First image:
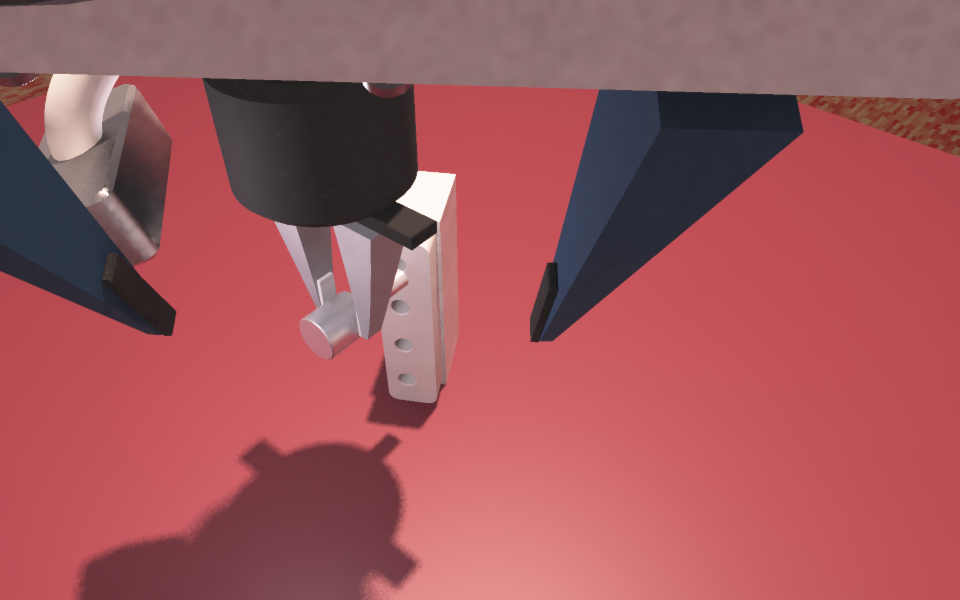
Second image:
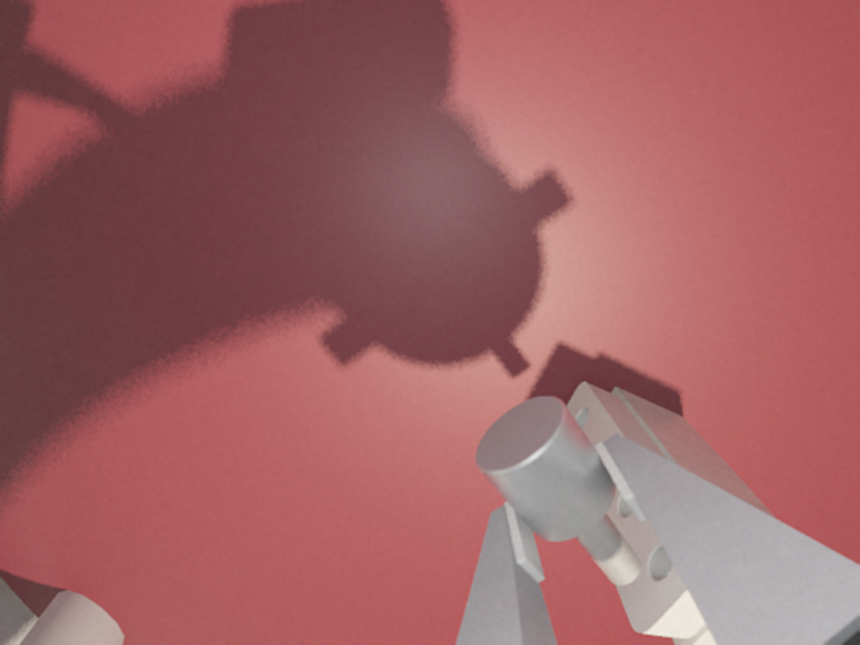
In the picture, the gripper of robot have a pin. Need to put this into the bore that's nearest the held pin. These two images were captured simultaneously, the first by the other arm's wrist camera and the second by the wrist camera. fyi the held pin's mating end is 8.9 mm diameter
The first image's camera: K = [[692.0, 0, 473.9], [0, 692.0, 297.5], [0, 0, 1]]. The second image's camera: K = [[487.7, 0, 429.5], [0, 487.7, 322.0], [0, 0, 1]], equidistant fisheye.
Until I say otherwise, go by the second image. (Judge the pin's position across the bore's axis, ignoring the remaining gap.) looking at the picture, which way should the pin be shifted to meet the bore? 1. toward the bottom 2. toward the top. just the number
2
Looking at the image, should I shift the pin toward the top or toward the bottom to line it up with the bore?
Shift it toward the top of the image.
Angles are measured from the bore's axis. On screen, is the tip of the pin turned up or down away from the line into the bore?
down
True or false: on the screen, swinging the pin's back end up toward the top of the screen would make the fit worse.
True
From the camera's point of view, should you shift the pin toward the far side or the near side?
The near side
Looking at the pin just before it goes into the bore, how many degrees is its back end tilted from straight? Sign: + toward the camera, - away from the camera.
+18°
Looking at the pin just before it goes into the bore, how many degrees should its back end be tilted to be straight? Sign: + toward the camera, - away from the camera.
-18°
